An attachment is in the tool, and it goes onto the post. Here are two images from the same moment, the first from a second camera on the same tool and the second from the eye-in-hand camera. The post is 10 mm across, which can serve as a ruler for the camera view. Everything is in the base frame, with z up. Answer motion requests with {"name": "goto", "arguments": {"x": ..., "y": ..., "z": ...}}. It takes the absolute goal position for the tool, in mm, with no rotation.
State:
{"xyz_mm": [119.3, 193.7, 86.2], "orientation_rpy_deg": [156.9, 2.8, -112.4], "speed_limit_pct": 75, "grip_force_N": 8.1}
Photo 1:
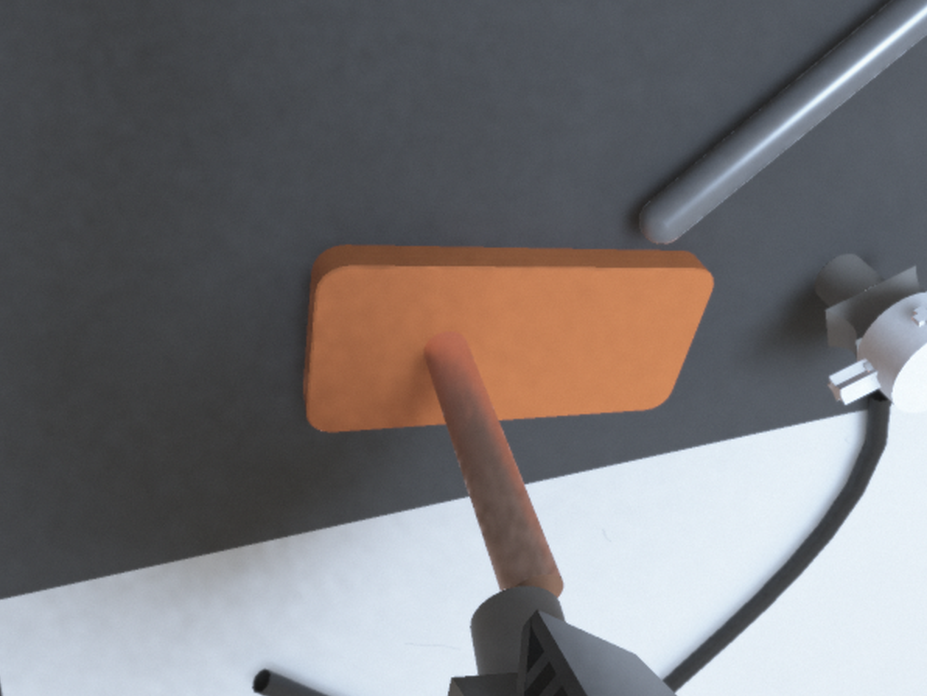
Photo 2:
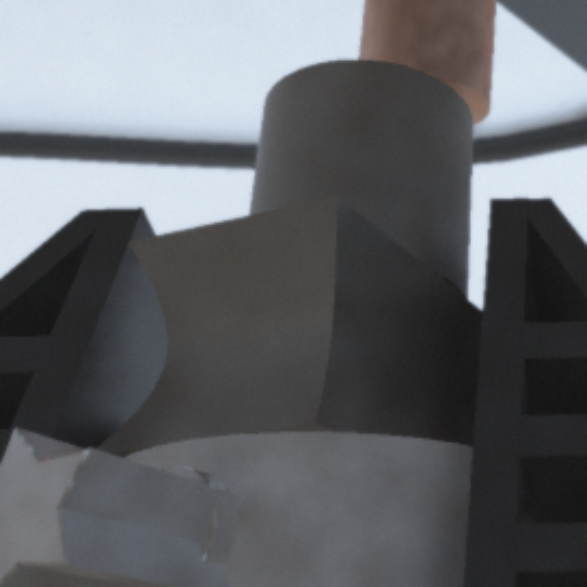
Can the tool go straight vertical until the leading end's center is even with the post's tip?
{"name": "goto", "arguments": {"x": 119.3, "y": 193.7, "z": 84.1}}
